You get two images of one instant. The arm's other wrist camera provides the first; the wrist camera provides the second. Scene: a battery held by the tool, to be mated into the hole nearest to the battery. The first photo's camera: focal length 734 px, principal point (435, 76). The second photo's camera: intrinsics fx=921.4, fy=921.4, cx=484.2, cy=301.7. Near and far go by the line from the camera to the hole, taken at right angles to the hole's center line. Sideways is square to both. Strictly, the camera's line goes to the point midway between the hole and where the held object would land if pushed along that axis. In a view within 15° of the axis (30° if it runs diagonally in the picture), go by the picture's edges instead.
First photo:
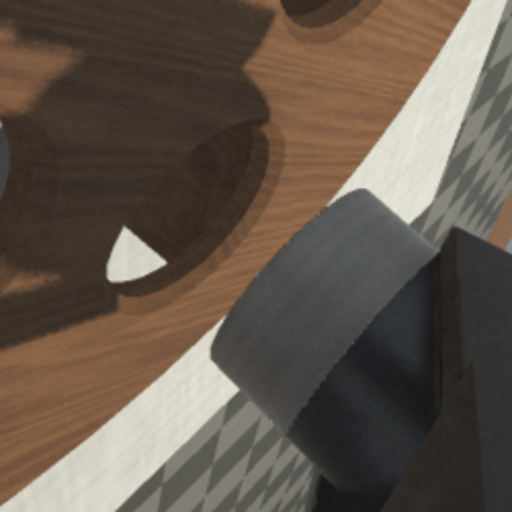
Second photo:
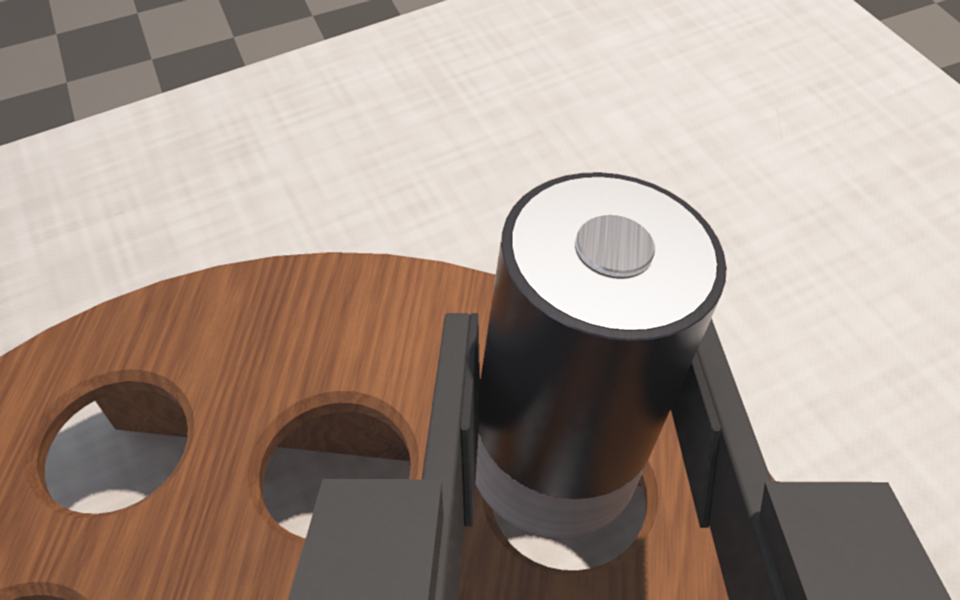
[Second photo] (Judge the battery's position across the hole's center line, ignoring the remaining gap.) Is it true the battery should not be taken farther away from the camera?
No
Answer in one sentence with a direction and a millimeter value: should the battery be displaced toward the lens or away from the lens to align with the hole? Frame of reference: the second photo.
It should be displaced 3 mm away from the lens.
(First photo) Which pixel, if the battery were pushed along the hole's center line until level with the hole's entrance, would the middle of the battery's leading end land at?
(203, 199)
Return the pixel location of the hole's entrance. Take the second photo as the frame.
(569, 489)
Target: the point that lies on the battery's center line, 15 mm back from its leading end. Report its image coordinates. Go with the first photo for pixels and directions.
(366, 340)
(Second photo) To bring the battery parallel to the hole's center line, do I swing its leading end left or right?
Right
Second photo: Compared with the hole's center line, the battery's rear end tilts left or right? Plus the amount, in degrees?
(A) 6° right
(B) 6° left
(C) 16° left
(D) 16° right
A
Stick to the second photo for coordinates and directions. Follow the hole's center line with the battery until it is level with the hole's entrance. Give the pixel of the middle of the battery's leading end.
(550, 502)
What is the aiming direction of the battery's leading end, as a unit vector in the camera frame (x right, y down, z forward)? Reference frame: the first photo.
[-0.76, -0.60, 0.24]
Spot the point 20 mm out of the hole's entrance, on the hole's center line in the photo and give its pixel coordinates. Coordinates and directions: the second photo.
(573, 445)
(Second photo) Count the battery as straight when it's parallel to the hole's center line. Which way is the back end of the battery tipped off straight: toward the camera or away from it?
The back end is tipped away from the camera.
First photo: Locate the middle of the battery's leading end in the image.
(293, 271)
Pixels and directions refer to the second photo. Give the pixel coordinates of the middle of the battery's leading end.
(553, 460)
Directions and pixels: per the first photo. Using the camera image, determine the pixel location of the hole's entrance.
(204, 217)
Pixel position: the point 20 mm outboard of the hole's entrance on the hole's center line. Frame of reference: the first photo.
(295, 290)
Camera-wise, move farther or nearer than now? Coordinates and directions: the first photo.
Farther
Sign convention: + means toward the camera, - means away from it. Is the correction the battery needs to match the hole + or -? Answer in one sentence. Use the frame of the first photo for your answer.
The correction is -.
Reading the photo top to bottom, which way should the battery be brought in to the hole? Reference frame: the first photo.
Toward the bottom
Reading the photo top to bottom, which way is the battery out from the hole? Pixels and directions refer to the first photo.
Toward the top
